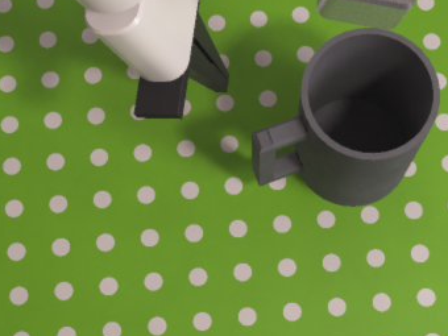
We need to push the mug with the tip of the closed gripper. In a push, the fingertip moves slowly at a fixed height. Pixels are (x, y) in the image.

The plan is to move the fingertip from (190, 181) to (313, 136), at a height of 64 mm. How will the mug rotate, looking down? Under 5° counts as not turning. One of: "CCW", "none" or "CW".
none
